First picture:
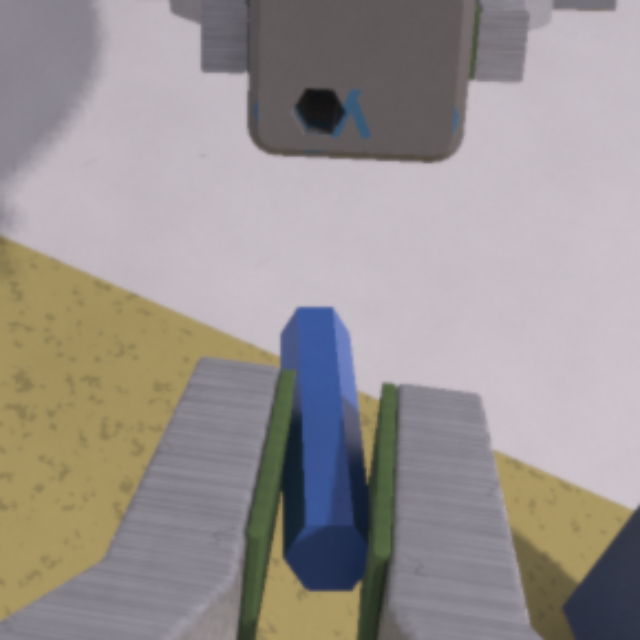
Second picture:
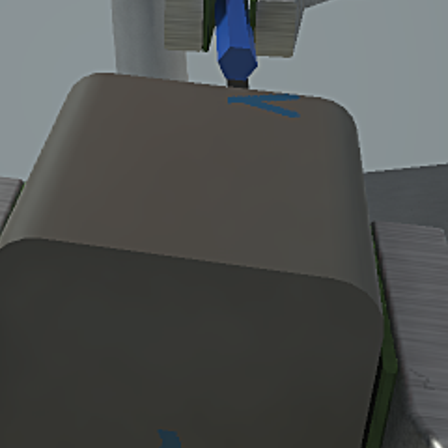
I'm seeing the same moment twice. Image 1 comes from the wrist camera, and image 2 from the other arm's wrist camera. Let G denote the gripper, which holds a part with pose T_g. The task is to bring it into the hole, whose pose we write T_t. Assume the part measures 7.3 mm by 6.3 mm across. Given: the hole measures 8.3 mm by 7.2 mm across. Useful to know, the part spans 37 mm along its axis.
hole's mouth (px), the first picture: (318, 112)
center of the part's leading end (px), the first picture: (315, 333)
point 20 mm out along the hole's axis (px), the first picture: (311, 156)
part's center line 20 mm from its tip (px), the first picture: (321, 437)
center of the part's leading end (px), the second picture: (237, 63)
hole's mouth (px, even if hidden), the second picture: (241, 247)
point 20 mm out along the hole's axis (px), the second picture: (247, 170)
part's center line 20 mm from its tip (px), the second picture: (233, 25)
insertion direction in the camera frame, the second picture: [-0.15, 0.39, -0.91]
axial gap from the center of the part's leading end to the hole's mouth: 66 mm
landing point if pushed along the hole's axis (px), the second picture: (214, 265)
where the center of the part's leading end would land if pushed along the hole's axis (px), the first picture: (337, 132)
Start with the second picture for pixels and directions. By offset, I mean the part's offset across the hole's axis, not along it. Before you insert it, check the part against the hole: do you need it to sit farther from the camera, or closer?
Closer
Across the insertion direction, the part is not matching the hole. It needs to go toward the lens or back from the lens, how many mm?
Toward the lens, 3 mm.
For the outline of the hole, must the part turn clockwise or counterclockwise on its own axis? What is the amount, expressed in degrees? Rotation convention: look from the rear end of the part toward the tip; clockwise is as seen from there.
2 degrees clockwise
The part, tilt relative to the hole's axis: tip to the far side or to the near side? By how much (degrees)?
0 degrees
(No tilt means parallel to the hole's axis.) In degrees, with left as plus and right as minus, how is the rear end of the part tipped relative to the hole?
+5°
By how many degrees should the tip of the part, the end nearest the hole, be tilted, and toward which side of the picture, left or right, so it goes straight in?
5° to the left
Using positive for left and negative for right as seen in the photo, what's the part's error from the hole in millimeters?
+3 mm
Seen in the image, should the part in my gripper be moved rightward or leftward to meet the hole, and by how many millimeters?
Rightward, 3 mm
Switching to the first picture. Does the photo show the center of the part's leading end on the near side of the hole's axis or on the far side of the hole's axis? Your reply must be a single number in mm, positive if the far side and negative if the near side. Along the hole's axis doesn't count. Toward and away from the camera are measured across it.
3
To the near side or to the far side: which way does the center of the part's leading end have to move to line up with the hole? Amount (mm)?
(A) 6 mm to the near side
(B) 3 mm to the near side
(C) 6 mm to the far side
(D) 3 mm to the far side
B
